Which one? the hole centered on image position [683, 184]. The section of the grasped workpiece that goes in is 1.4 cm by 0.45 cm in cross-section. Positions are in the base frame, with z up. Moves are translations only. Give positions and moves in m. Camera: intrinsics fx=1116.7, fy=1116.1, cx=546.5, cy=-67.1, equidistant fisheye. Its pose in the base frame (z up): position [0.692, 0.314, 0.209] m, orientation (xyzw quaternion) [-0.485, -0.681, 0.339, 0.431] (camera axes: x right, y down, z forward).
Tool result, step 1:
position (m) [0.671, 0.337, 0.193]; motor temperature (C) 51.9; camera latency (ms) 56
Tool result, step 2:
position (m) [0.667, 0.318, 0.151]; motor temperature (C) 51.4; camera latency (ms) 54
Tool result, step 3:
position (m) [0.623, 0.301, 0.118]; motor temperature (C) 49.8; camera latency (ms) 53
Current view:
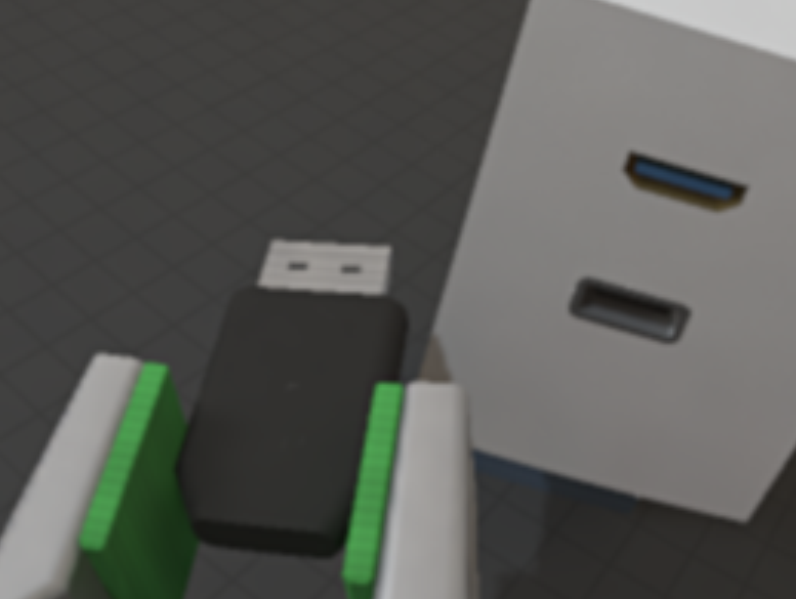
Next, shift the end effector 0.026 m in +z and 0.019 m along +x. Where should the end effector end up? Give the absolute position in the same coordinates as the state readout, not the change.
[0.642, 0.301, 0.144]
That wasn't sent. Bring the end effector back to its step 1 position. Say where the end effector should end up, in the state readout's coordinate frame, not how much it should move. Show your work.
Now at [0.623, 0.301, 0.118]
Move by [0.048, 0.036, 0.075]
x: 0.623 + 0.048 = 0.671
y: 0.301 + 0.036 = 0.337
z: 0.118 + 0.075 = 0.193
Answer: [0.671, 0.337, 0.193]
